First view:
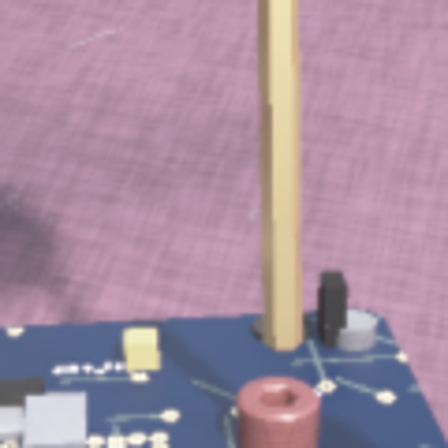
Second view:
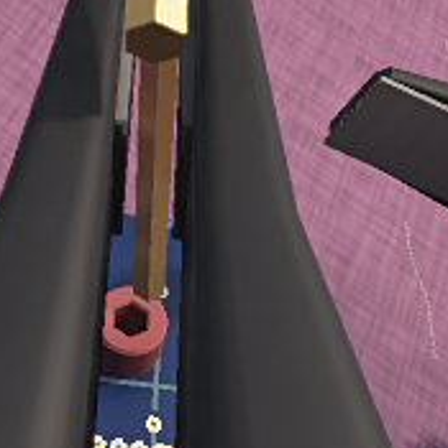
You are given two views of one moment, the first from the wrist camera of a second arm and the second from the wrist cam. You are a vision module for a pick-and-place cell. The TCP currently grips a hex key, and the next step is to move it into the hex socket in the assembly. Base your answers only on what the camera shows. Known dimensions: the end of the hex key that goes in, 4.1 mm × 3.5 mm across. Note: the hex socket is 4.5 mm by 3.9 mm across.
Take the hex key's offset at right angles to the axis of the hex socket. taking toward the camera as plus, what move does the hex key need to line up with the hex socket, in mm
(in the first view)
-1 mm

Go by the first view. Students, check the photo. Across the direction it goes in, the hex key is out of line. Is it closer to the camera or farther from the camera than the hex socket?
Closer

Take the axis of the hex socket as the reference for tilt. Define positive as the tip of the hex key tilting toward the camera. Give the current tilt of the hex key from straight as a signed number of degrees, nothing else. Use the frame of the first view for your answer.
6
